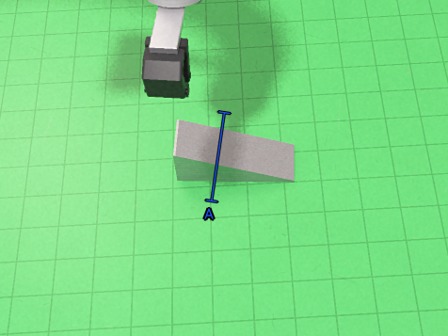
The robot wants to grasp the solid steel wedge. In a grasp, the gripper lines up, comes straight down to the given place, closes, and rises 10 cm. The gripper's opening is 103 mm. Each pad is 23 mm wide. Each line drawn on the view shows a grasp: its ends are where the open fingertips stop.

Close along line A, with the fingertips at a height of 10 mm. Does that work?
Yes.
